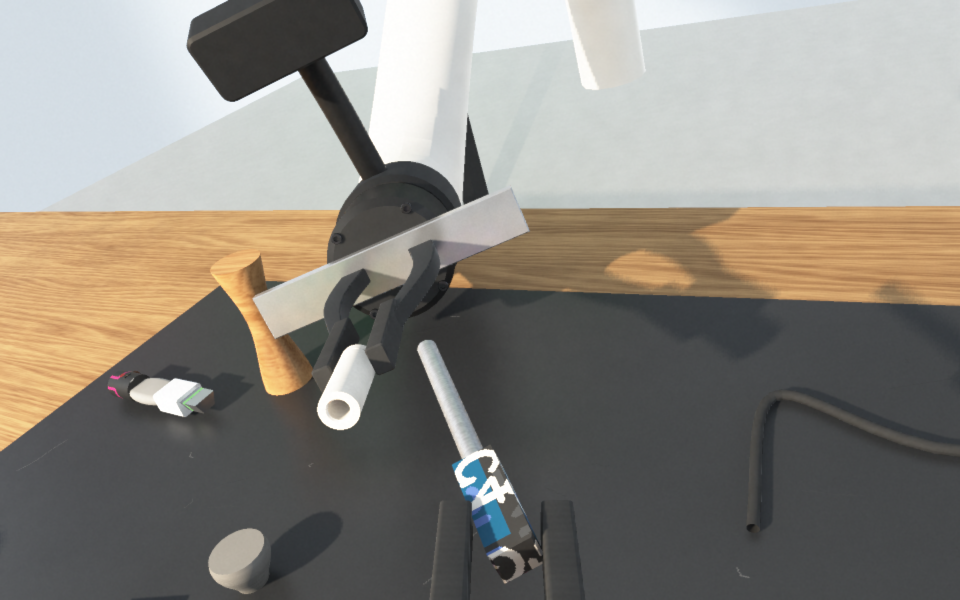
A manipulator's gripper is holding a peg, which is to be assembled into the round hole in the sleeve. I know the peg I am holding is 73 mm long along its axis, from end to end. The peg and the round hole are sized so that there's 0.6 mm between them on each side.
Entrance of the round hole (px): (338, 410)
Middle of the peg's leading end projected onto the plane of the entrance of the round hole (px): (427, 346)
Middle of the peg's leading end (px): (426, 348)
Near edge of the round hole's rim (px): (341, 401)
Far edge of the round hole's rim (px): (335, 420)
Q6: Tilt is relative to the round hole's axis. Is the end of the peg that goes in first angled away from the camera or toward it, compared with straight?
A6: toward
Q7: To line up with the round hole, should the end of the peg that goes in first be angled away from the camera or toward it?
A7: away
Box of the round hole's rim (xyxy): [327, 400, 350, 421]
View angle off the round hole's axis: 31°
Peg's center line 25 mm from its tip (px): (451, 404)
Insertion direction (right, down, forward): [0.03, -0.35, 0.94]
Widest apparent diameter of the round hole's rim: 23 px
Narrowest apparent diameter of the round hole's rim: 20 px
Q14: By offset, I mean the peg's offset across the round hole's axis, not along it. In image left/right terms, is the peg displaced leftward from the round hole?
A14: No
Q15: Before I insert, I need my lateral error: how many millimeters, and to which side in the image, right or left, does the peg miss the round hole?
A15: 16.9 mm, right
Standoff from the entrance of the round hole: 1.0 mm
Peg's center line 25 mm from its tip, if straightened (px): (416, 392)
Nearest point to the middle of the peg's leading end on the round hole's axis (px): (338, 412)
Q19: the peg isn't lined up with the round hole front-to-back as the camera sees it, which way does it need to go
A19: back, away from the camera
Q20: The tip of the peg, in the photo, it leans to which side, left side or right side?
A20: left
